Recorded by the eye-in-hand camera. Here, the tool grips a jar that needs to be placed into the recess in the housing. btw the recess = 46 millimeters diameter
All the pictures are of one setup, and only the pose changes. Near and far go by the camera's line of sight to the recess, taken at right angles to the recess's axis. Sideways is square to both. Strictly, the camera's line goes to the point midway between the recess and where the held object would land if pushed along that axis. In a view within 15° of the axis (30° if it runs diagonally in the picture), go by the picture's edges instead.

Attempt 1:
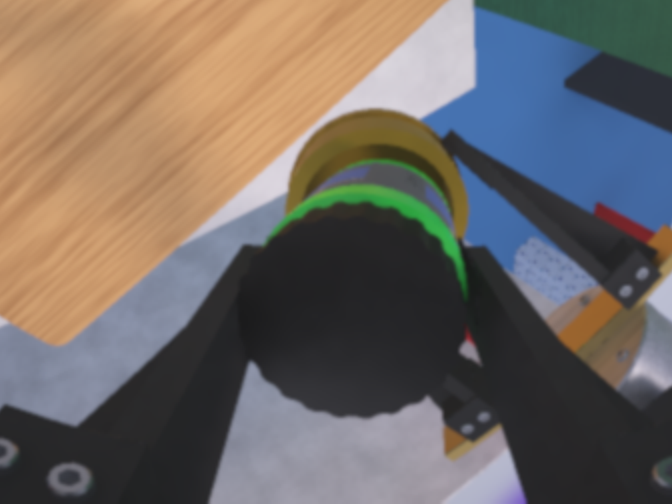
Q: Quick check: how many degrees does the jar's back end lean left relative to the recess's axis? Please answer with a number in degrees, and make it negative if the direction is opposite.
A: 6

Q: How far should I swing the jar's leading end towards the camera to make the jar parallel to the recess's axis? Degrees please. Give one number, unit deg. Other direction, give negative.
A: 10

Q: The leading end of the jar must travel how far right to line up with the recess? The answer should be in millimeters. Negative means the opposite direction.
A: -0.4
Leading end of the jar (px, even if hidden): (379, 228)
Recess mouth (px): (377, 217)
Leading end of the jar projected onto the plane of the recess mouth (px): (378, 218)
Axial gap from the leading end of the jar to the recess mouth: 7.5 mm

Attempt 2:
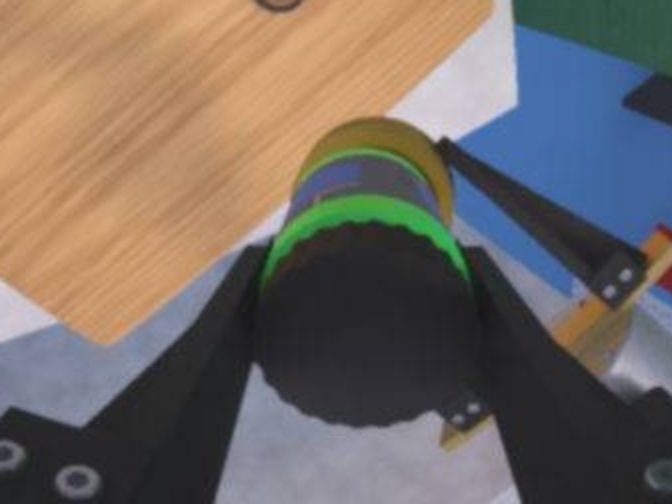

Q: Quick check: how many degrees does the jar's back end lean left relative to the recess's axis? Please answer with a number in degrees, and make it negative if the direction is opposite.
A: -7
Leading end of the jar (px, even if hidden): (362, 216)
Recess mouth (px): (370, 211)
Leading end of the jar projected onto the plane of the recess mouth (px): (371, 190)
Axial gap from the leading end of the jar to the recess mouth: 25.6 mm

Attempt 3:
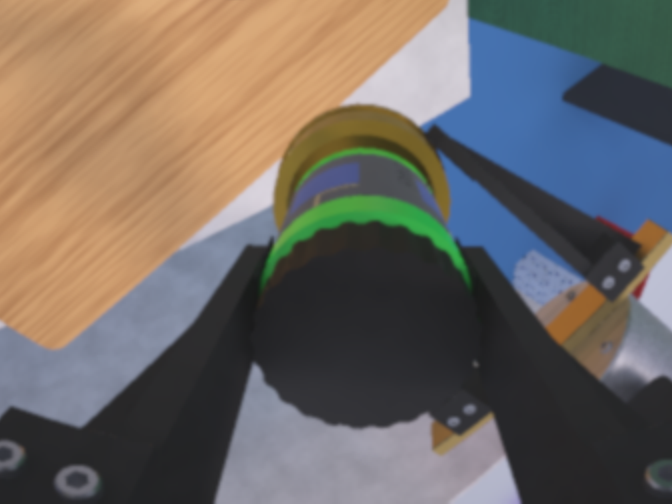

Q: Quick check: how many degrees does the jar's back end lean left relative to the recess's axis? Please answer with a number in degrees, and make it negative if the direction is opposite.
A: 0

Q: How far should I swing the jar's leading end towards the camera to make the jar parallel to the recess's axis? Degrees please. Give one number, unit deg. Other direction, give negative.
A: 0

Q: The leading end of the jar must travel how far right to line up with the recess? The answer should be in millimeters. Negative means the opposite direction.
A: -0.3
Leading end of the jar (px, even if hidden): (362, 215)
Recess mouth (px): (361, 206)
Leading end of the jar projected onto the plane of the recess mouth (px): (362, 201)
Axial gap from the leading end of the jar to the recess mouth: 13.1 mm

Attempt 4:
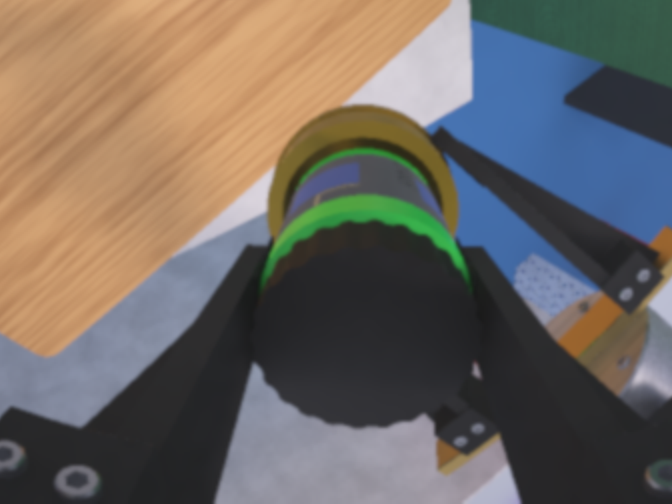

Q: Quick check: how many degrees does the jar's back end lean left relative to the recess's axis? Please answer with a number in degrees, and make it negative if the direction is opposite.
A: 0

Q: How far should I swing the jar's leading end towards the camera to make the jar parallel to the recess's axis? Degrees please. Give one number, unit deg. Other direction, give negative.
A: 0

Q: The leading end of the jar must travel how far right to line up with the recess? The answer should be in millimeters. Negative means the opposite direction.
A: 0.0
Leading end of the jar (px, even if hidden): (362, 216)
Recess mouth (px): (362, 215)
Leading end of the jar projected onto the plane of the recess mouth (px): (362, 215)
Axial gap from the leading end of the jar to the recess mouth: 0.7 mm

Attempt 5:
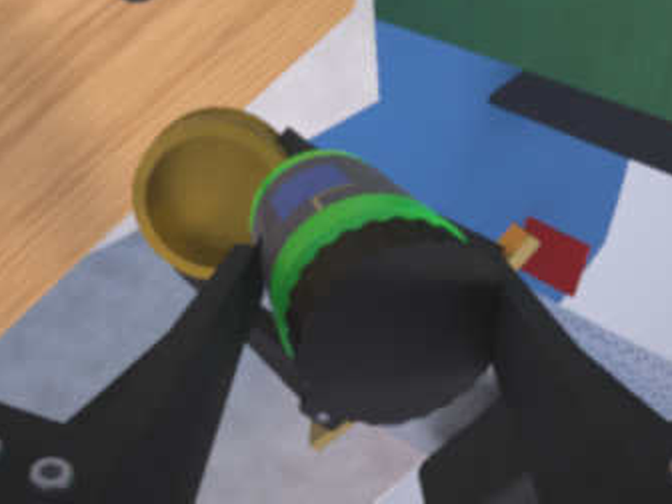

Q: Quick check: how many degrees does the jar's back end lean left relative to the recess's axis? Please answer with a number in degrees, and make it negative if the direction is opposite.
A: -9

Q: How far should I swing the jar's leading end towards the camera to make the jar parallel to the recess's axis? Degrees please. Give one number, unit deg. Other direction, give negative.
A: 2

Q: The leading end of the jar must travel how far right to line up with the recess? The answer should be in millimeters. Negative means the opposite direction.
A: -32.8
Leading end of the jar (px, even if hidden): (321, 217)
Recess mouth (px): (213, 205)
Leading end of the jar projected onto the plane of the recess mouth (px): (317, 194)
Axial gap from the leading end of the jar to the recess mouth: 21.7 mm

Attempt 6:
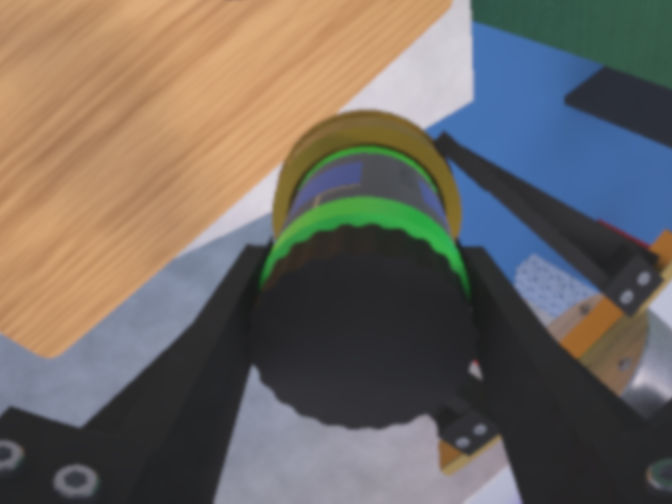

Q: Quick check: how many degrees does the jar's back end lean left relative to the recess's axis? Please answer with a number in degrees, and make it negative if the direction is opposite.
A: 2

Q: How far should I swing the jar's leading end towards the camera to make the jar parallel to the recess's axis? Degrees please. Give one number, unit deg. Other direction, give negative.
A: -1

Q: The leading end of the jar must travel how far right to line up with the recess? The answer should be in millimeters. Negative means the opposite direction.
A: -0.2
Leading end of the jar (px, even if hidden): (367, 214)
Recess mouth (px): (367, 219)
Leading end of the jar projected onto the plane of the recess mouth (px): (367, 211)
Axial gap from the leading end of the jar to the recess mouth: 2.0 mm

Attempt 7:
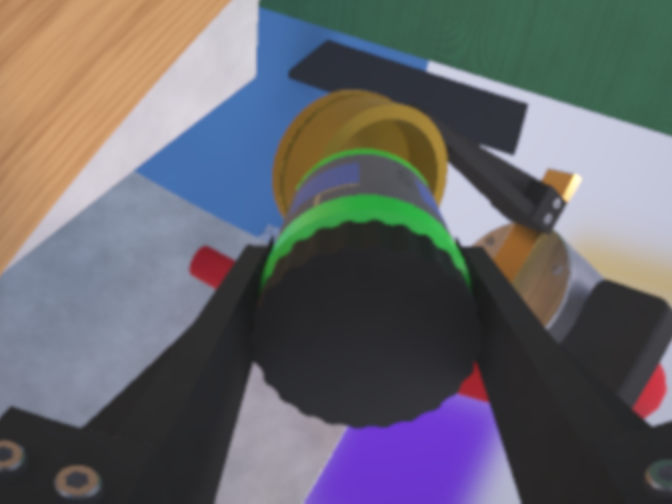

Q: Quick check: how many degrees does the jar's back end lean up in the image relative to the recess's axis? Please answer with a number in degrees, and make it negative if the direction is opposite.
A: -15

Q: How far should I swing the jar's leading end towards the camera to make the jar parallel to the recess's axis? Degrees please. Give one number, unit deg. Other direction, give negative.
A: 30

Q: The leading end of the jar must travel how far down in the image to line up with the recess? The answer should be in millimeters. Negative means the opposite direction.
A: -10.8
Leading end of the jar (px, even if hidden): (362, 216)
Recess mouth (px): (384, 187)
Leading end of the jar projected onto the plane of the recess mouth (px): (335, 200)
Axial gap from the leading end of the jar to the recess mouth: 15.0 mm

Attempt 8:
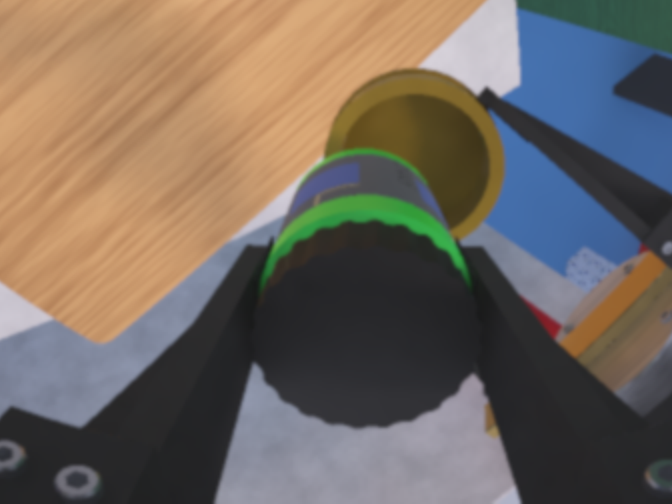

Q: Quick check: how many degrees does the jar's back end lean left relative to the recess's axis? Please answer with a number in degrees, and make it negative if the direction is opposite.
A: -5

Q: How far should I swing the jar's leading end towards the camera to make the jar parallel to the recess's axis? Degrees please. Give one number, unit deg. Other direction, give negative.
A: 1

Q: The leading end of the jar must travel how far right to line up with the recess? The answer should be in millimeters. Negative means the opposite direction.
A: 13.2
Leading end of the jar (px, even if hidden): (362, 216)
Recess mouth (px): (414, 169)
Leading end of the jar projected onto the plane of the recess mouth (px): (366, 202)
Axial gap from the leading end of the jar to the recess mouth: 12.0 mm
